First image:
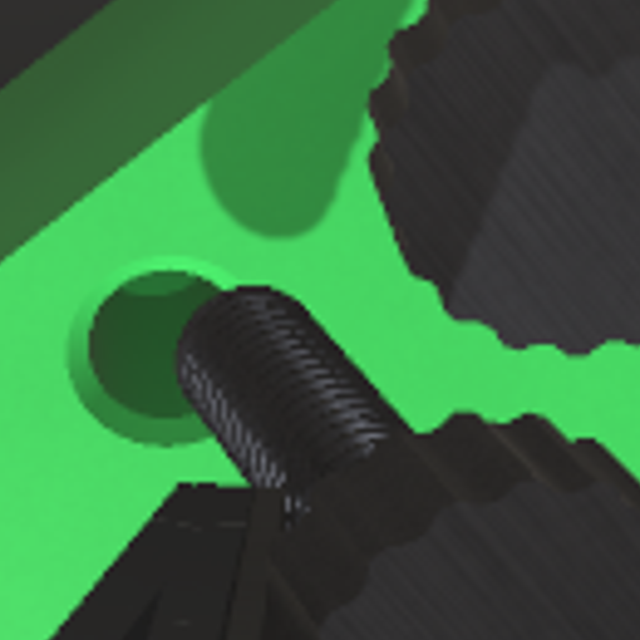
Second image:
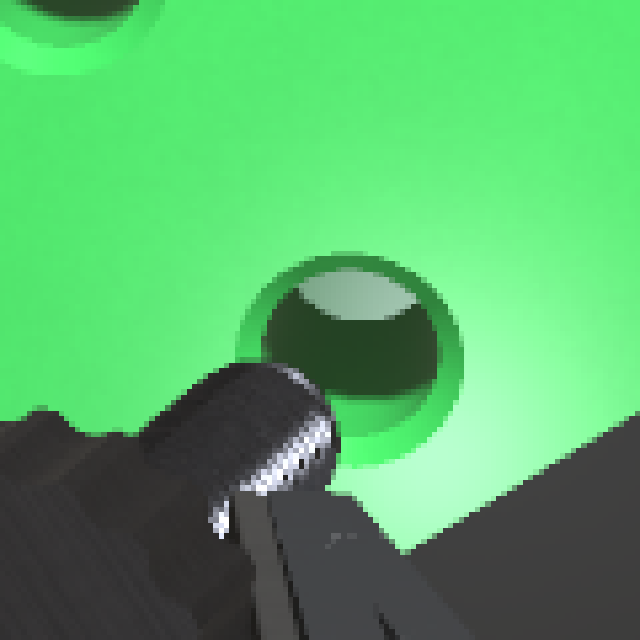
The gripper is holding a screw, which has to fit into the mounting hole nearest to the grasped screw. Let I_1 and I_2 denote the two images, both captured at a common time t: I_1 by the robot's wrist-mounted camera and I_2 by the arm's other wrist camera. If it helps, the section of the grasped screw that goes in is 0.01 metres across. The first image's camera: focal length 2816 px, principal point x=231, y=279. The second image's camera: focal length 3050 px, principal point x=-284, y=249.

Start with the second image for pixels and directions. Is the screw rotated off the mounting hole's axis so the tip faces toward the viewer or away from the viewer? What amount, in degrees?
Away, 1 deg
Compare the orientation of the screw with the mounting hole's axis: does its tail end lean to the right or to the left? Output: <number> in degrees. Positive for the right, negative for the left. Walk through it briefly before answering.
Tip at x=262, y=436
30 mm back along its center line: x=95, y=592
If it were straight, that would be at x=226, y=627
The difference has a component of 134.8 px to the left
At about 19.92 px/mm, that's 134.8 / 19.92 = 6.8 mm
Its tail end leans asin(6.8 / 30) = 13° that way, so its tip points to the right
Answer: -13
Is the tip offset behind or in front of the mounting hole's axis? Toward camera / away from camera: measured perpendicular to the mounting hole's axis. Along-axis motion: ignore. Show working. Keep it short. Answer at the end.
The second image: tip at x=262, y=436, mounting hole at x=348, y=361
The first image: tip at x=244, y=352, mounting hole at x=168, y=352
Let g be the gap along the axis, d the offset away from the second image's camera, and s the offset to the right in the second image
s ≈ -4.4 mm
In the second image it looks 5.0 mm out along the axis: 0.3 g + 0.95 d + 0.04 s = 5.0
In the first image it looks 0.6 mm out along the axis: 0.36 g - 0.92 d - 0.19 s = 0.6
Solving: g = 7.3 mm, d = 3.1 mm
Answer: Behind
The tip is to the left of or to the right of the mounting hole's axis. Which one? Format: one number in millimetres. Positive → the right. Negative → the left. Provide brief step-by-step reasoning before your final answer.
Tip at x=262, y=436, mounting hole at x=348, y=361
Gap along the axis ≈ 7.5 mm
Pushed straight in, it lands at x=270, y=397
Its miss has a component of 72.2 px to the left
Scale that way ≈ 16.52 px/mm
Offset = 72.2 / 16.52 = 4.4 mm
Answer: -4.4
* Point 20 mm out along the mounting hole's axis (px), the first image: x=183, y=468
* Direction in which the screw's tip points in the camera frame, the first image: [-0.29, -0.34, 0.89]
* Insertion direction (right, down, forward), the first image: [-0.07, -0.33, 0.94]
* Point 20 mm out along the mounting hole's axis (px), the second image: x=336, y=469
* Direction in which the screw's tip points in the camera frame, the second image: [0.44, -0.21, 0.87]
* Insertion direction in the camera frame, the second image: [0.23, -0.26, 0.94]
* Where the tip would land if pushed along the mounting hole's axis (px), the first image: x=236, y=313
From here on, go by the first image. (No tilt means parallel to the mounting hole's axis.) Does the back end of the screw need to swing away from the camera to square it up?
No
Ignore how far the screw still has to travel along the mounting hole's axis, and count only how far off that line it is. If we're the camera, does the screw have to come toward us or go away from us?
away from us
